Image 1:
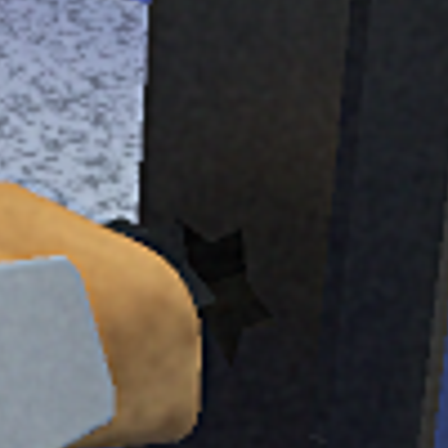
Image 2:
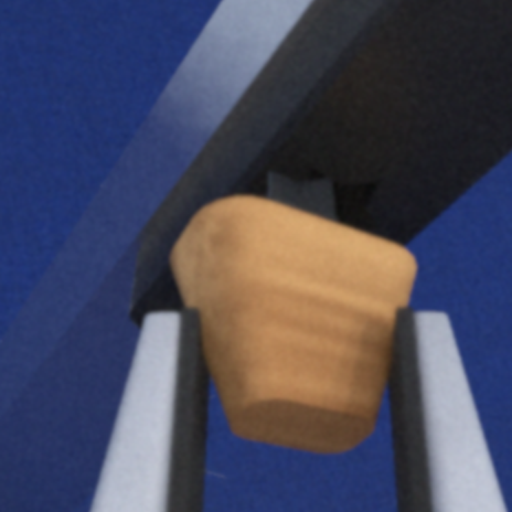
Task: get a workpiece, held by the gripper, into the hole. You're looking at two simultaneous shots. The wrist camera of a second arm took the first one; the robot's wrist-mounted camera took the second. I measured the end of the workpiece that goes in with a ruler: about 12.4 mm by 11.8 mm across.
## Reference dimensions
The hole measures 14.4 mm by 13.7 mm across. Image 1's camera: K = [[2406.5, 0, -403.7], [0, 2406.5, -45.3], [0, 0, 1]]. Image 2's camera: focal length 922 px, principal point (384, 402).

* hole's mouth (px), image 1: (217, 287)
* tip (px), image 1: (164, 273)
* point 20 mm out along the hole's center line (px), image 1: (39, 355)
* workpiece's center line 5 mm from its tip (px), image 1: (124, 290)
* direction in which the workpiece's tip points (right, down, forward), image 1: [0.84, -0.24, 0.49]
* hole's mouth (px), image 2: (332, 207)
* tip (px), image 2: (293, 201)
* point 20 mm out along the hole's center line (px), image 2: (332, 335)
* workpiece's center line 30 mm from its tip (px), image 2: (302, 412)
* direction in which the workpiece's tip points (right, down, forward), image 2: [-0.08, -0.87, 0.48]
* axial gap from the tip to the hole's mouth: 1 mm
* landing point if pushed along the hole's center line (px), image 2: (293, 194)
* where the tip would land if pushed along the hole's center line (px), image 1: (175, 268)
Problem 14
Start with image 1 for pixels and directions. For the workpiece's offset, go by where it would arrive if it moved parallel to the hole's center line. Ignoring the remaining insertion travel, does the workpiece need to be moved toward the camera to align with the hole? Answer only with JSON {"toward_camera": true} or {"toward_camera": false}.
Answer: {"toward_camera": true}
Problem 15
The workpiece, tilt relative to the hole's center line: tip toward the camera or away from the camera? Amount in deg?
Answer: away, 3°
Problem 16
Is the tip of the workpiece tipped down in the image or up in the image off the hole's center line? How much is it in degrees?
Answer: up, 2°
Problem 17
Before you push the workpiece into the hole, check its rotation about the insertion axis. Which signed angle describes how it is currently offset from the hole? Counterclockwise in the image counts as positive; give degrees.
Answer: +4°
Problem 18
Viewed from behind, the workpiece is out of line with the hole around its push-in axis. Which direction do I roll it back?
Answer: Clockwise
